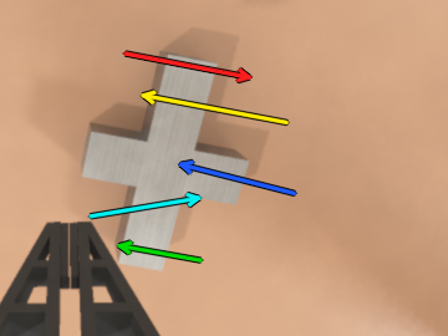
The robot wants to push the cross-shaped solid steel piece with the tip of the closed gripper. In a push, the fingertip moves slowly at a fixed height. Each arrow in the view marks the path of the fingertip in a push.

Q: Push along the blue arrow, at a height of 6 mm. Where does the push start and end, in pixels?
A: From [294, 193] to [181, 164]

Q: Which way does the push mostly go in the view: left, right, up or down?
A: left

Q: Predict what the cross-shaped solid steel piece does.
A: It slides along with almost no turn.
